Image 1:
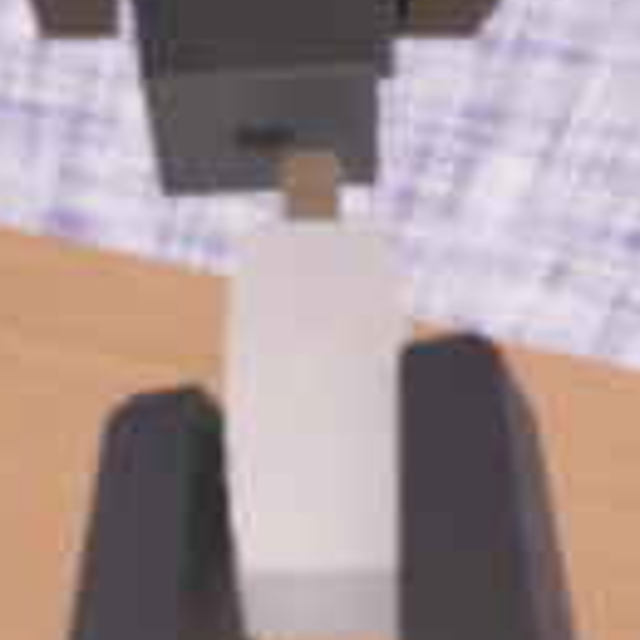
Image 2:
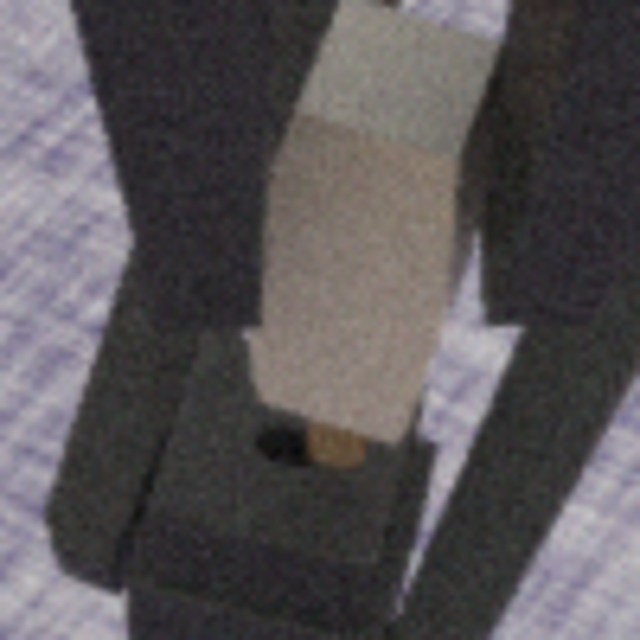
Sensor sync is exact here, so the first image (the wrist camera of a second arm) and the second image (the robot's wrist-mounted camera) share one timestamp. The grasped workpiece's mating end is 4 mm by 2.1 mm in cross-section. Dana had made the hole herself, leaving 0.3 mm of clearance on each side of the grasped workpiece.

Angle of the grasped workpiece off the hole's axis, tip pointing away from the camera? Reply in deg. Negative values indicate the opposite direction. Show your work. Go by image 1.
Tip at [312, 160]
30 mm back along its center line: [319, 527]
If it were straight, that would be at [318, 558]
The difference has a component of 26.2 px nearer to the camera
At about 6.27 px/mm, that's 26.2 / 6.27 = 4.2 mm
Its rear end leans asin(4.2 / 30) = 8° that way, so its tip points further from the camera
Answer: 8
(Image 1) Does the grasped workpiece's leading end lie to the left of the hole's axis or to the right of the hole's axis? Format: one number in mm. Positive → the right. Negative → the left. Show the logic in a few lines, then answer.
Tip at [312, 160], hole at [263, 138]
Gap along the axis ≈ 1.8 mm
Pushed straight in, it lands at [311, 139]
Its miss has a component of 48.2 px to the right
Scale that way ≈ 14.36 px/mm
Offset = 48.2 / 14.36 = 3.4 mm
Answer: 3.4
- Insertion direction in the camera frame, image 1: [0.03, -0.93, 0.37]
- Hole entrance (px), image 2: [287, 446]
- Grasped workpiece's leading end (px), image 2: [334, 453]
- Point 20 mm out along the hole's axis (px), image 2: [300, 293]
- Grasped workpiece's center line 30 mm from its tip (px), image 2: [387, 144]
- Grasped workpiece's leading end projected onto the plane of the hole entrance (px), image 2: [333, 464]
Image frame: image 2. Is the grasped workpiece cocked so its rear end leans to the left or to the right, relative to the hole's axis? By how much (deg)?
Right, 2°
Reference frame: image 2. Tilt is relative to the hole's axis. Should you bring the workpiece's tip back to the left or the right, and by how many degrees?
The right, 2°
